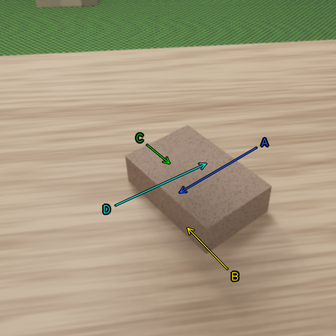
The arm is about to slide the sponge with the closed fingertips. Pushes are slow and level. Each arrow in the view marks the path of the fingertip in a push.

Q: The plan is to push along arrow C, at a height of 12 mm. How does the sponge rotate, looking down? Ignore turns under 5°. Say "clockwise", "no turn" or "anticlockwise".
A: no turn
